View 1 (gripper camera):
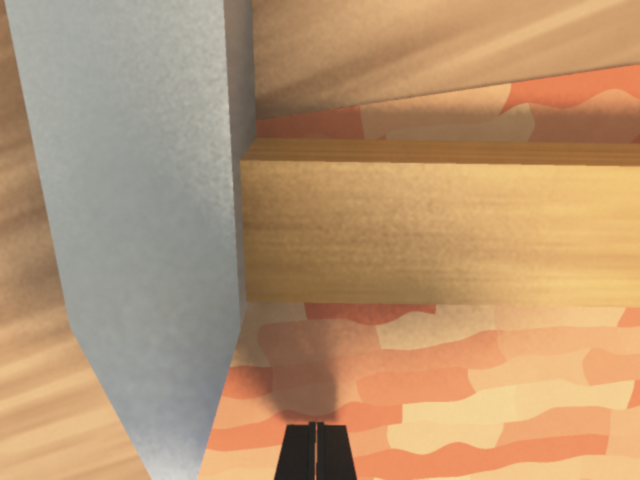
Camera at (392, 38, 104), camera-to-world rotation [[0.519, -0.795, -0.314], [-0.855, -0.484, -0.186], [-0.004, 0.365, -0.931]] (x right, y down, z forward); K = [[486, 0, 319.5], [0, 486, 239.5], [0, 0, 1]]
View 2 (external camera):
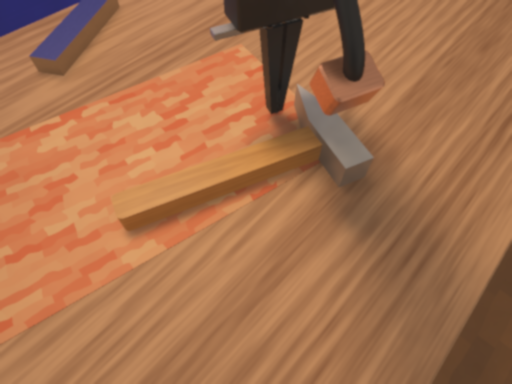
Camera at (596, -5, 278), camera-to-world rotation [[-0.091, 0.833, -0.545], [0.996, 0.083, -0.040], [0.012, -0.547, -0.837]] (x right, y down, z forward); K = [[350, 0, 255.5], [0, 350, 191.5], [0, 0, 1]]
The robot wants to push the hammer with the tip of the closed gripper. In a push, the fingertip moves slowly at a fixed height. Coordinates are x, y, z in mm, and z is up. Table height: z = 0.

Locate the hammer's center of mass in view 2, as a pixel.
(319, 141)
